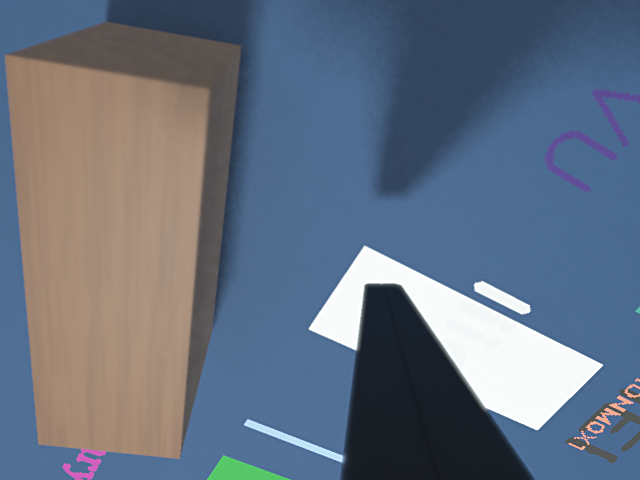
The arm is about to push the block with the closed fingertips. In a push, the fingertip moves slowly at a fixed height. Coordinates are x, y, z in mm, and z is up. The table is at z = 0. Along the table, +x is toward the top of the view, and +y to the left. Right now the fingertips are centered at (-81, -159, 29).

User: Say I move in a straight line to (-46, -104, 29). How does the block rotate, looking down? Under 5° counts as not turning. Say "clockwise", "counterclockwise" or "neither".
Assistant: counterclockwise
